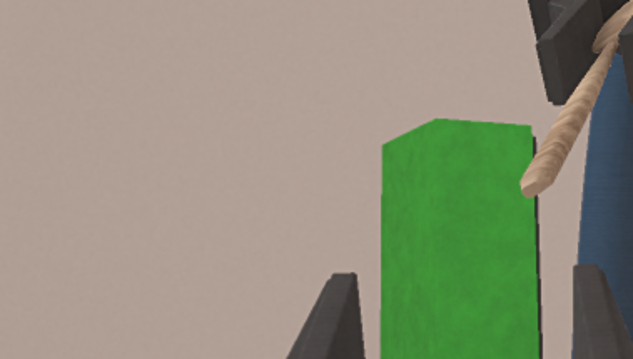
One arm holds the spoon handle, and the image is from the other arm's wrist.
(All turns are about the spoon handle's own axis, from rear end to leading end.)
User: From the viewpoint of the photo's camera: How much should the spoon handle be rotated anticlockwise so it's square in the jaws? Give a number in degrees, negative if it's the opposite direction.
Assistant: -27

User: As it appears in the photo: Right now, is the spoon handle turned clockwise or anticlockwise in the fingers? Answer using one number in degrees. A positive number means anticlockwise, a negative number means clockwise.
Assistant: 27

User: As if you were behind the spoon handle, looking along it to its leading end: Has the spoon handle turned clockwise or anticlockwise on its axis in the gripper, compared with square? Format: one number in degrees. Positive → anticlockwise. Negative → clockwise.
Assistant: -27
